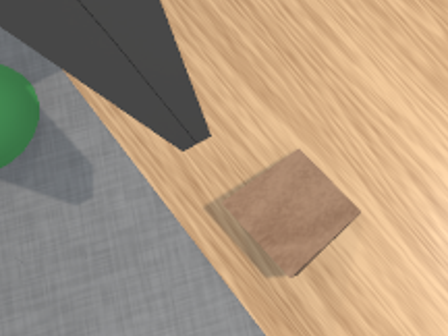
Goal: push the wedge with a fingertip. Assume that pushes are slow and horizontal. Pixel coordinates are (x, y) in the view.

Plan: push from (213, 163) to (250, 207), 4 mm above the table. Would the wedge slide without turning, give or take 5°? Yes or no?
No
